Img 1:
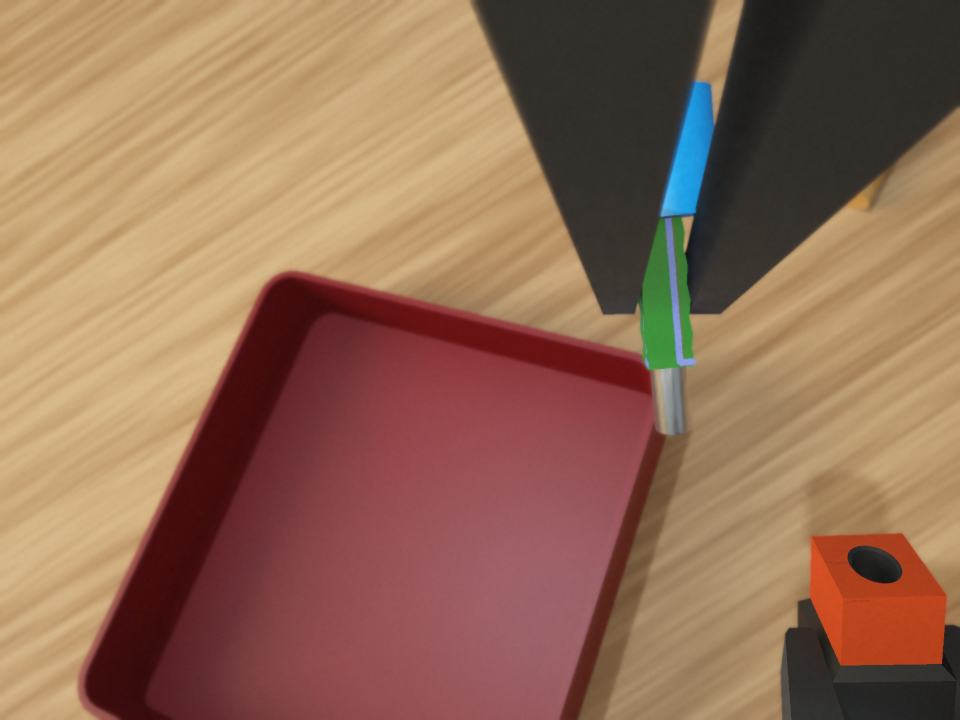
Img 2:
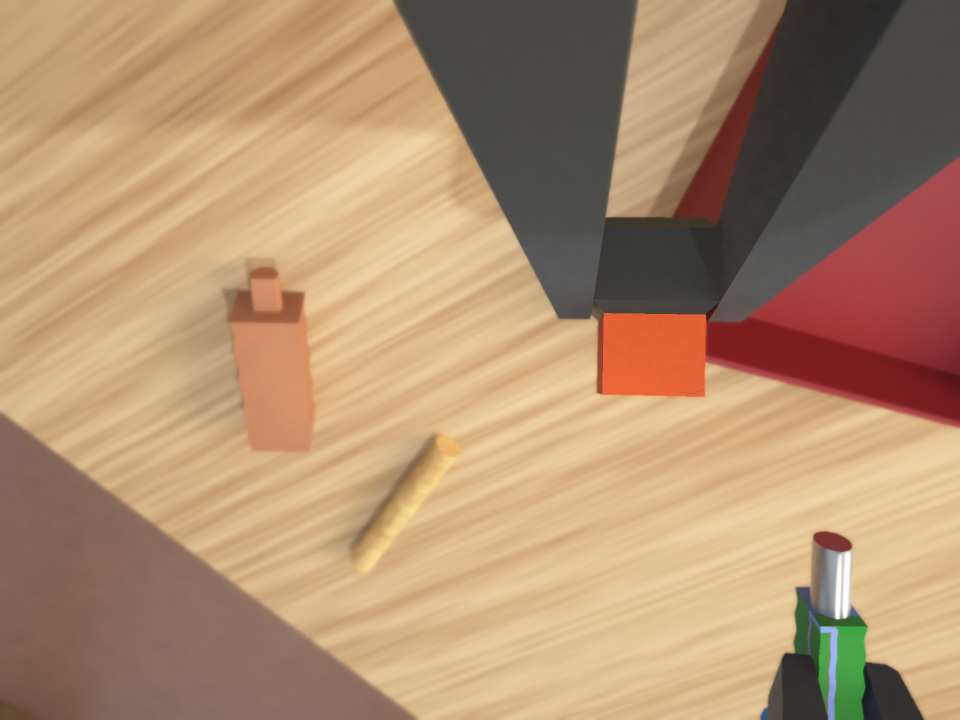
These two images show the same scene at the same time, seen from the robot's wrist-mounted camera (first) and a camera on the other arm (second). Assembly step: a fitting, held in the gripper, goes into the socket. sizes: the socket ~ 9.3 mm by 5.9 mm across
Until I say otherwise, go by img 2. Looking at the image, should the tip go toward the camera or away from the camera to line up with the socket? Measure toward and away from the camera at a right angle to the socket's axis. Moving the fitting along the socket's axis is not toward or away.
Toward
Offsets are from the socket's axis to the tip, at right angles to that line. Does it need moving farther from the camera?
No.
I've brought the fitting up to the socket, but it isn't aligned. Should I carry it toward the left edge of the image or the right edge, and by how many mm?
The left edge, 25.9 mm
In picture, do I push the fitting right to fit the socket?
No
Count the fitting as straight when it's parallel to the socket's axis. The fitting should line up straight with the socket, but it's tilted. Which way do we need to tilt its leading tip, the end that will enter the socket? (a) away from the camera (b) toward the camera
a
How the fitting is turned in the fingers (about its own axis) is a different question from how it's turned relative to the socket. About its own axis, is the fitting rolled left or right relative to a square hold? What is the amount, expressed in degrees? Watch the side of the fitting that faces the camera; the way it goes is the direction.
Right, 1°
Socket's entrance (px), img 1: [874, 563]
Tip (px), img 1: [673, 428]
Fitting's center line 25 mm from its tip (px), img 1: [658, 259]
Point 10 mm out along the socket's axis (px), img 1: [877, 502]
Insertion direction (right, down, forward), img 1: [0.10, 0.95, 0.30]
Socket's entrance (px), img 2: [646, 395]
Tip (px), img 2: [832, 541]
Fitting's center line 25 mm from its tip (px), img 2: [825, 699]
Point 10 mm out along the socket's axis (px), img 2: [645, 465]
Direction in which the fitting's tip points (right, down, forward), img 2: [-0.03, -0.99, -0.16]
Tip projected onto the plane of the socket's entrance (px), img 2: [834, 399]
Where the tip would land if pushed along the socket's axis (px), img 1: [677, 551]
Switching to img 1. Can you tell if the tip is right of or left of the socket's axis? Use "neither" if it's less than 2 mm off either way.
Left
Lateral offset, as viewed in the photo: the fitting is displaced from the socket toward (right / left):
Left
